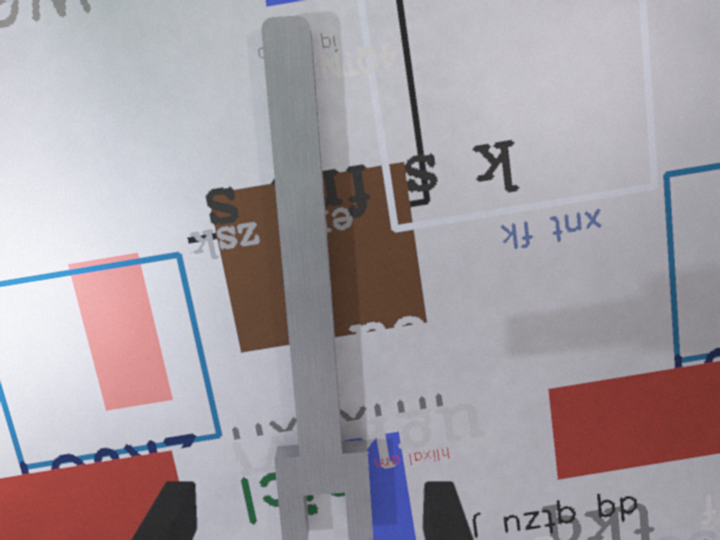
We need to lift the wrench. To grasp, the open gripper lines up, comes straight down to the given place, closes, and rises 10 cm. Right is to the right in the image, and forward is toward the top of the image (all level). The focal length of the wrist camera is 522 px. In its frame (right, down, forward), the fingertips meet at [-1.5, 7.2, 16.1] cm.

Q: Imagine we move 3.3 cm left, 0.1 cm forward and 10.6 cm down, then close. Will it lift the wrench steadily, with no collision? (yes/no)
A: no

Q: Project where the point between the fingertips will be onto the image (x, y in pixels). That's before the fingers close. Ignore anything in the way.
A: [260, 374]

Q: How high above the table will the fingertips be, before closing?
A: 0.7 cm
